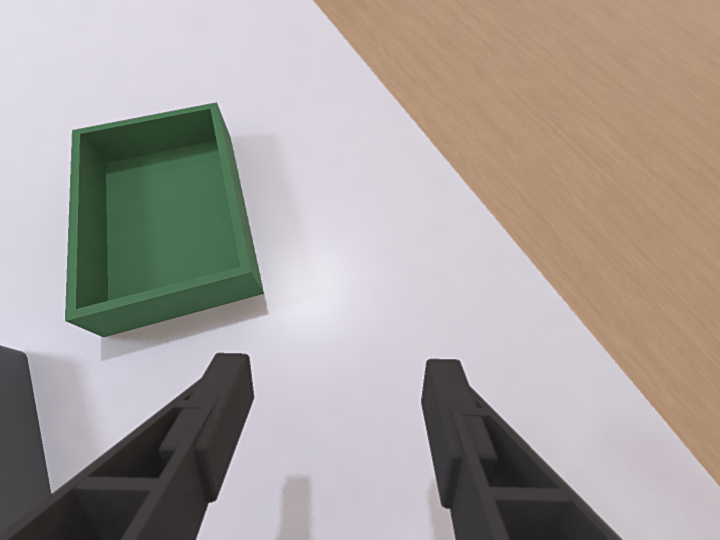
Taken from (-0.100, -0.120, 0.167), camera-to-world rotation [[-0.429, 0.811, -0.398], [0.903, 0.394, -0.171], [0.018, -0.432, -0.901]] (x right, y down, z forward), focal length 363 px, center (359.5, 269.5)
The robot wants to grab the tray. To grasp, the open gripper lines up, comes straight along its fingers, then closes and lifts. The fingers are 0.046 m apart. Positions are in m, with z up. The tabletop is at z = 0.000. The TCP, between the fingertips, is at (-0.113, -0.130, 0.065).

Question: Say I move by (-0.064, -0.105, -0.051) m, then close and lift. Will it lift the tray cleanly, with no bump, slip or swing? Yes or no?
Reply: Yes

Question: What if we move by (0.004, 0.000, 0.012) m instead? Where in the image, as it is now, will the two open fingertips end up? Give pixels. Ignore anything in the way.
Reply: (231, 383) and (426, 388)

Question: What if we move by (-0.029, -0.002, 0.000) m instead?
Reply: (300, 285) and (452, 290)

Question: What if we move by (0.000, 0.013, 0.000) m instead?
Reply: (294, 398) and (468, 403)

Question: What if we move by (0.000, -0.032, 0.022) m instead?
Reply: (110, 299) and (310, 304)

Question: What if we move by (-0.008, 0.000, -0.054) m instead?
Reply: (295, 380) and (407, 383)

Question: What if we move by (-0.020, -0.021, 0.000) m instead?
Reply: (230, 284) and (383, 289)

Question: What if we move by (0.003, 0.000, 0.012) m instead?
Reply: (234, 380) and (428, 386)
